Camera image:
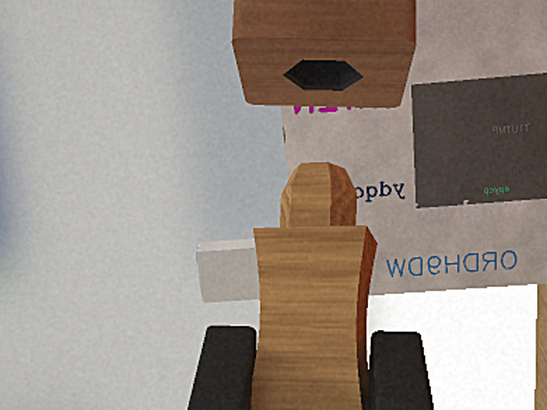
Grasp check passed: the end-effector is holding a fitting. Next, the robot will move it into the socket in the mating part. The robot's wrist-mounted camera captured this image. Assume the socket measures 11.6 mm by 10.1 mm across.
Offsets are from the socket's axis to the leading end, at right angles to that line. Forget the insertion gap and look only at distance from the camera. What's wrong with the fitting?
Too close to the camera.
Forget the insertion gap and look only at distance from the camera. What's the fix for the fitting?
Move it away from the camera.
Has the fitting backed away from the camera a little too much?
No
